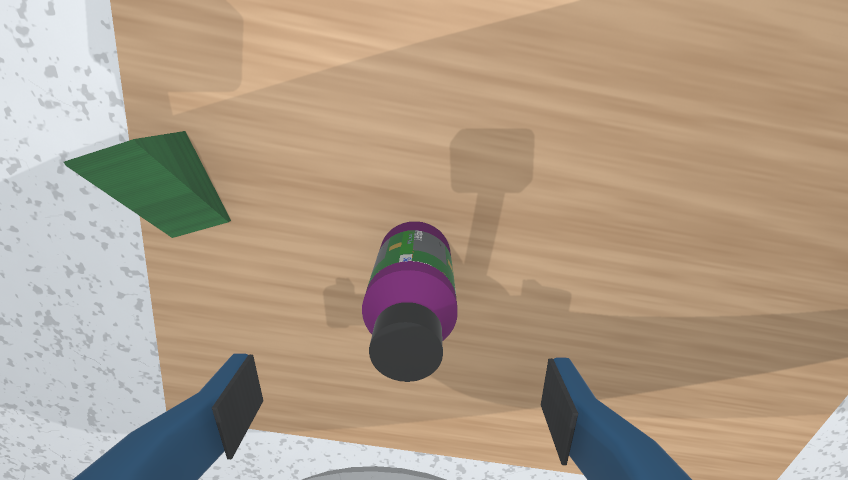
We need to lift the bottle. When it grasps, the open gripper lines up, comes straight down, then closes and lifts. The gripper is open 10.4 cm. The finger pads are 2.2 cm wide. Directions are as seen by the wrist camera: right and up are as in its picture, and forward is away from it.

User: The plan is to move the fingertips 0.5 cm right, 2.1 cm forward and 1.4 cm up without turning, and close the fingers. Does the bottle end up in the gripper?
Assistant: Yes.

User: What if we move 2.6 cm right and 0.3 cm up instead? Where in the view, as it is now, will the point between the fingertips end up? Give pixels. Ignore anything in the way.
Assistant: (472, 372)

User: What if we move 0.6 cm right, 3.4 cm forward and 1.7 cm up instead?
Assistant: (419, 313)

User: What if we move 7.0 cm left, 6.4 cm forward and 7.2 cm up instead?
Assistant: (279, 201)
